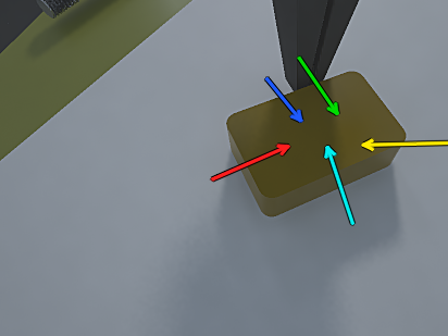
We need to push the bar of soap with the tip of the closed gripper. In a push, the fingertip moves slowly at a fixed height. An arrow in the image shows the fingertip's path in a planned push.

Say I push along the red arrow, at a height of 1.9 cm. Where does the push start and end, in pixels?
From [212, 179] to [287, 146]

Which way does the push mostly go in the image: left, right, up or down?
right

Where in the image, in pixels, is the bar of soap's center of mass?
[313, 141]

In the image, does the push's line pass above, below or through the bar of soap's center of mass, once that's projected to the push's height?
Through it

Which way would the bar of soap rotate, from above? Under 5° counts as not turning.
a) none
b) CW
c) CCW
a
